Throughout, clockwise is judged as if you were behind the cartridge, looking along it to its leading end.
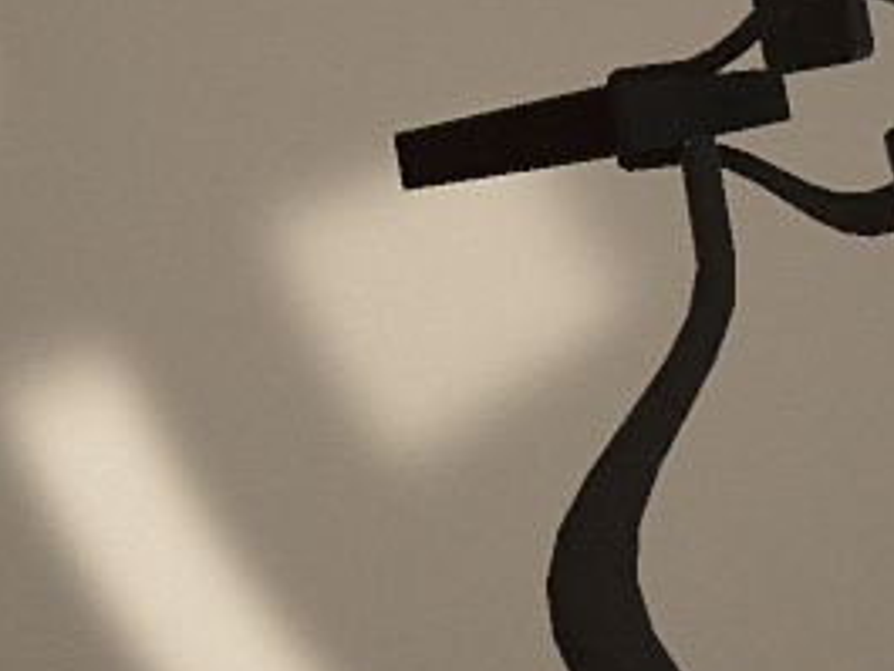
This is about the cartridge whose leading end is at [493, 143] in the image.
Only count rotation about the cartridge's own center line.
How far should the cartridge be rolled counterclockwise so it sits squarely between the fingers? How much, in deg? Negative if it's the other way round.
3.9
